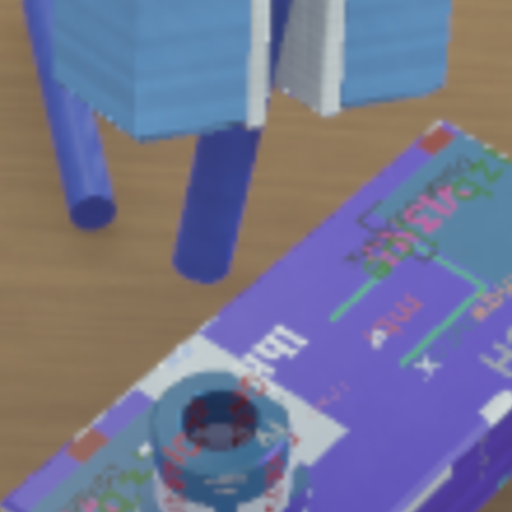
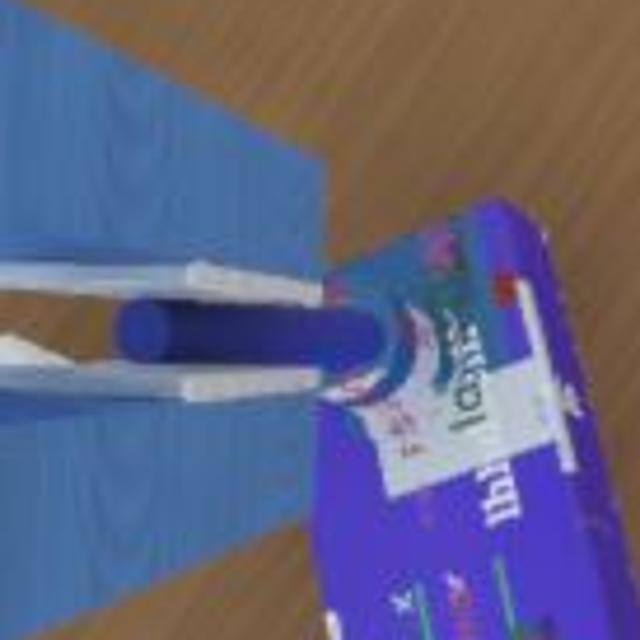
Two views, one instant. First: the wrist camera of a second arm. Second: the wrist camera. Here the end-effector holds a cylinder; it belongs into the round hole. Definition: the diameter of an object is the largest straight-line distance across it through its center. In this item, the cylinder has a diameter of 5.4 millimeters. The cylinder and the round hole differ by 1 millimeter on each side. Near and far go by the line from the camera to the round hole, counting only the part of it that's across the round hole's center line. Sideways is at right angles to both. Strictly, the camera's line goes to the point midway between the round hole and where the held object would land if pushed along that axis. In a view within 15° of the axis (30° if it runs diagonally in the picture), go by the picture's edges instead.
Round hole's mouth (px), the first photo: [219, 419]
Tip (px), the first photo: [200, 263]
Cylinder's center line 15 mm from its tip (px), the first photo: [230, 132]
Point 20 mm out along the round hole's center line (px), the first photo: [213, 271]
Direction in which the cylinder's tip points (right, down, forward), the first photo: [-0.19, 0.67, 0.72]
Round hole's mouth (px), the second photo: [341, 337]
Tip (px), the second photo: [360, 337]
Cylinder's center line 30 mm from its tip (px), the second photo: [190, 332]
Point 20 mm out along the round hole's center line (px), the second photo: [243, 284]
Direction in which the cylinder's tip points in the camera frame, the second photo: [0.55, 0.08, 0.83]
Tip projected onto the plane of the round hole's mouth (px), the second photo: [412, 365]
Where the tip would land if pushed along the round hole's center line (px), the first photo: [204, 346]
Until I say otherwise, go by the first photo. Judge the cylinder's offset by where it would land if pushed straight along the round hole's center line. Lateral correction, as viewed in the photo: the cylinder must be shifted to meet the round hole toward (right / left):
Right
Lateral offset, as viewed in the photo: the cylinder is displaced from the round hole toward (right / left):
Left
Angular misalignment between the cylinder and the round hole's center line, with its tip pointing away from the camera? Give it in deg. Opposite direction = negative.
-7
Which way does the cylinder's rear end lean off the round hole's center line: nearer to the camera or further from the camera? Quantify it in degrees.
Further, 7 degrees
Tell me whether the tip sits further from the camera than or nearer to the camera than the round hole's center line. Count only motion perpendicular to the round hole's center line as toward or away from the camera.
Further
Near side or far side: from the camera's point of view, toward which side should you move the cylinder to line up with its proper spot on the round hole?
Near side
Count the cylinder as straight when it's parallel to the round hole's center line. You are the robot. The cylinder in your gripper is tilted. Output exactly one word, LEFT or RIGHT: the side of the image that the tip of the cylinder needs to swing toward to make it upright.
RIGHT
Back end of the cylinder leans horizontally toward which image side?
Right
